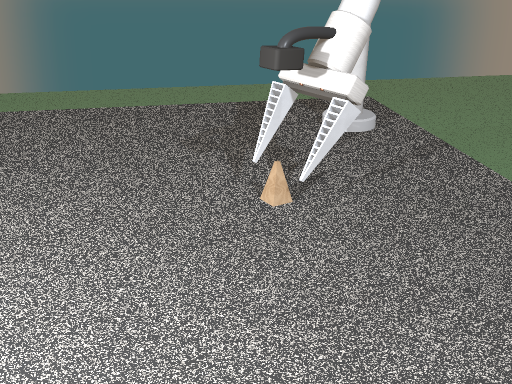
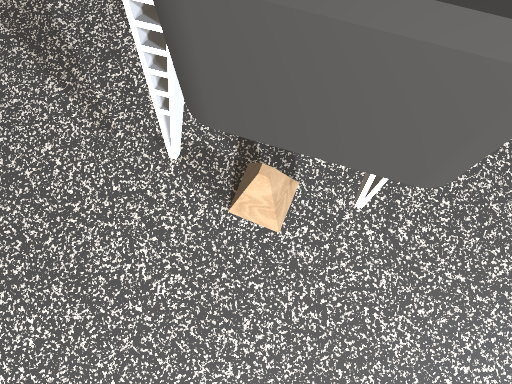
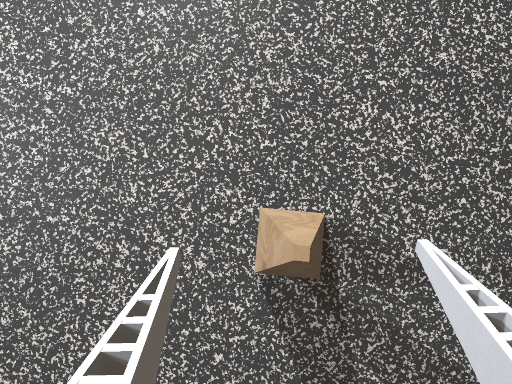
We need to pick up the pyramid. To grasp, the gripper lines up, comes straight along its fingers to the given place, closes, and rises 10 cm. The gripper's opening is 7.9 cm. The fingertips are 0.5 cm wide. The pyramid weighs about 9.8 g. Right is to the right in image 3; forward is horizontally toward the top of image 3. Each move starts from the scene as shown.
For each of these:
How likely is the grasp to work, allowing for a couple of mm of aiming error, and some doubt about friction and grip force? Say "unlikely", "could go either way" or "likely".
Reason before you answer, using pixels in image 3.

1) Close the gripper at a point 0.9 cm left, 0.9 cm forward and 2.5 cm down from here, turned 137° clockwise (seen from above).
Open fingertips: (199, 291) and (336, 154)
Their height above the table: 1.2 cm
Way in: clear.
The fingers overlap it by 0.5 cm from their tips.
They only catch its edge, so the first finger pushes it aside.
Answer: unlikely

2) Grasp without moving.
Open fingertips: (180, 252) and (416, 244)
Their height above the table: 3.8 cm
Way in: clear.
The fingers overlap it by 1.0 cm from their tips.
Width at the pads: 1.0 cm
Once gripped, the pads press on it about 15° from head-on.
Weight: about 9.8 g
Center of mass: (292, 245)
The pads can hold that.
Answer: likely

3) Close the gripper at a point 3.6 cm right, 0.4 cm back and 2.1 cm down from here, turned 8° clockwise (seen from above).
Open fingertips: (284, 244) and (487, 266)
Their height above the table: 1.6 cm
Way in: a finger hits the pyramid at (279, 265).
Answer: unlikely
